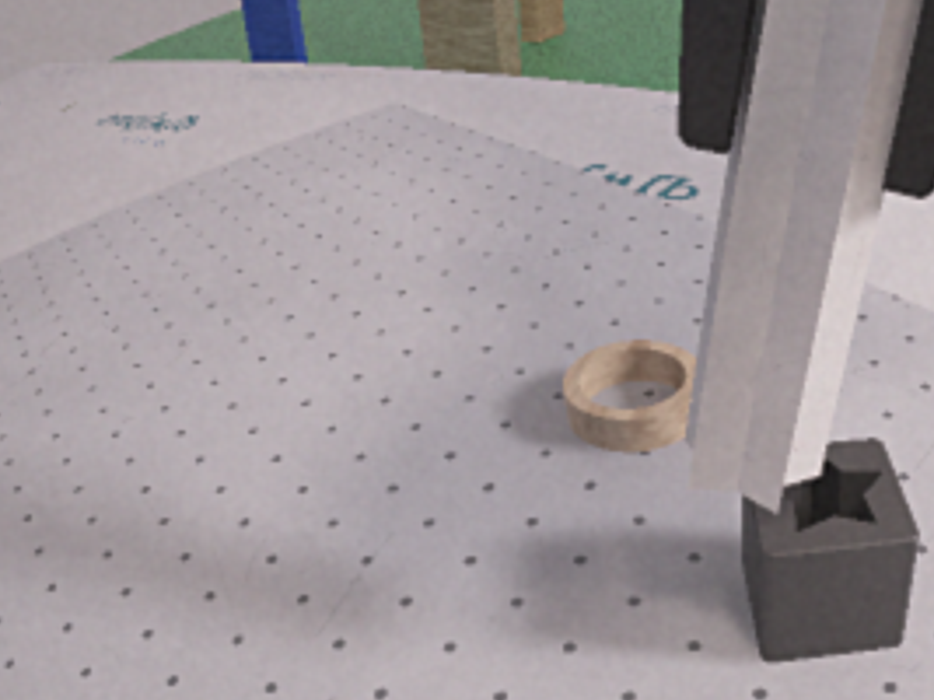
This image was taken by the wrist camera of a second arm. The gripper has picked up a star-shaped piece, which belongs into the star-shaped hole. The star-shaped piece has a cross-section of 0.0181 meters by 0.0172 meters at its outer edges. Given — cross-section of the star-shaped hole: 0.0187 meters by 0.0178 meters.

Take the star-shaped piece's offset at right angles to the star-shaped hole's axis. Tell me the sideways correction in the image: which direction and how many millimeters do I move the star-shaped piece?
Right, 10.9 mm
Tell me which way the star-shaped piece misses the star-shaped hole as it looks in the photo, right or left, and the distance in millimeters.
Left, 10.9 millimeters
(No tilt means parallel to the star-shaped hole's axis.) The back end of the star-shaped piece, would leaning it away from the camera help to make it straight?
No
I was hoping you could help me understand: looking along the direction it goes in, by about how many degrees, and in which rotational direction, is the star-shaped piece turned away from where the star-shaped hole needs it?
21° clockwise
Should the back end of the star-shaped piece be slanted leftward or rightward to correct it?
It should be slanted leftward.
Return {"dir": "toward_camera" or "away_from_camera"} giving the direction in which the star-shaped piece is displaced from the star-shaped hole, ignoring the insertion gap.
{"dir": "toward_camera"}
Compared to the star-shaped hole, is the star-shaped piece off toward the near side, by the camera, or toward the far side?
Toward the near side, 10.7 mm.
